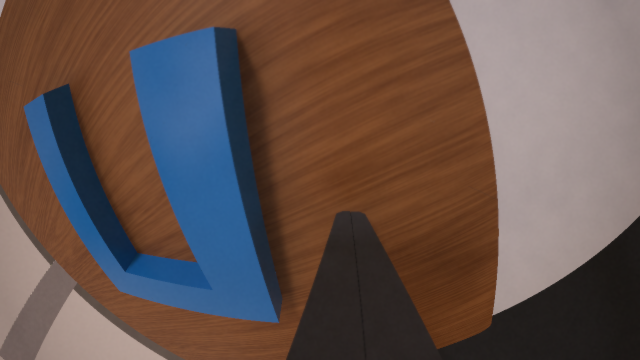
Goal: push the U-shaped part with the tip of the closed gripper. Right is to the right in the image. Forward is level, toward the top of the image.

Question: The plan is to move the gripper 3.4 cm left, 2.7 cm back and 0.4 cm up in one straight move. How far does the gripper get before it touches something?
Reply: About 3.5 cm

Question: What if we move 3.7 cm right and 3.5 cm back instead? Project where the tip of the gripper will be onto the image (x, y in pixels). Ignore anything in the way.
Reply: [420, 268]

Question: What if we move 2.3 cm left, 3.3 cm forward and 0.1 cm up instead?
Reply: [279, 130]
